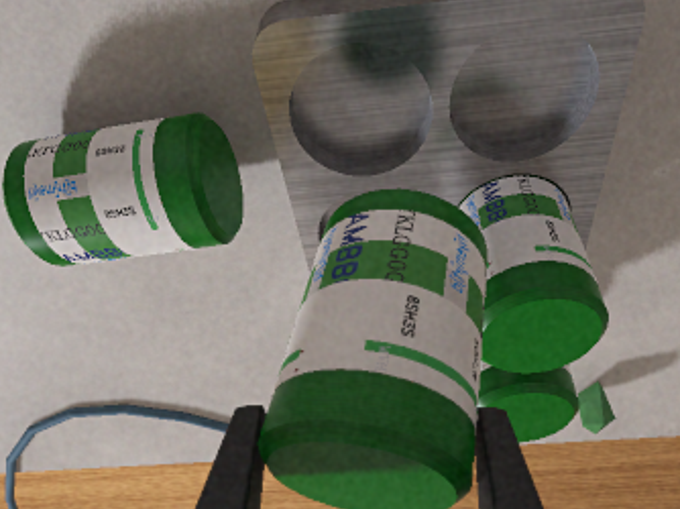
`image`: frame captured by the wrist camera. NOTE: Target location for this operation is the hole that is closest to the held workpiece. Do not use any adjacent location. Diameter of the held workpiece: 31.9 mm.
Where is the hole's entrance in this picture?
(361, 116)

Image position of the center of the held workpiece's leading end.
(405, 246)

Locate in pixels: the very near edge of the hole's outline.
(356, 42)

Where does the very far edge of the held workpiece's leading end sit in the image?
(405, 291)

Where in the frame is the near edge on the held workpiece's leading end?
(404, 190)

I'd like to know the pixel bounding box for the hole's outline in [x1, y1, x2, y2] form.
[289, 42, 432, 176]

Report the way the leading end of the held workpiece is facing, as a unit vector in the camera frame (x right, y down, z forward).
[0.17, -0.80, 0.58]

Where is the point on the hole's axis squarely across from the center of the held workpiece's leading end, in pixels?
(360, 225)

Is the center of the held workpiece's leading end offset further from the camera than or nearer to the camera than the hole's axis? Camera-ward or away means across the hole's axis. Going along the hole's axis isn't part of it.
Further

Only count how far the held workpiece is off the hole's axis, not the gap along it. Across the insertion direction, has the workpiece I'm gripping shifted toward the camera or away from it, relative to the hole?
It has shifted away from the camera.

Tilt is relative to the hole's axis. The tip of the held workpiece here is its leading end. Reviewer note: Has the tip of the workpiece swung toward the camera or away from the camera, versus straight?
The tip has swung 3° toward the camera.

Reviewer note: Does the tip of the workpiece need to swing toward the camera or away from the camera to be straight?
The tip needs to swing 3° away from the camera.

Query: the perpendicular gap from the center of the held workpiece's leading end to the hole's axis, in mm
10.2
